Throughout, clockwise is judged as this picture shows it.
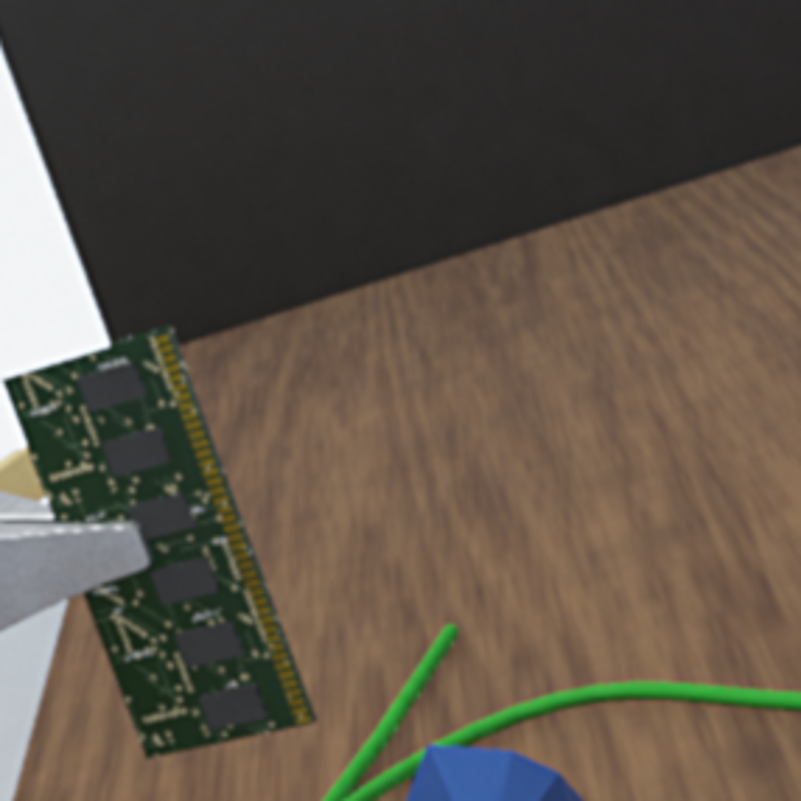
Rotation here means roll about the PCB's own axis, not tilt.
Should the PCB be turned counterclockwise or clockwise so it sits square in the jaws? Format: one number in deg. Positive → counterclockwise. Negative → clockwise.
6
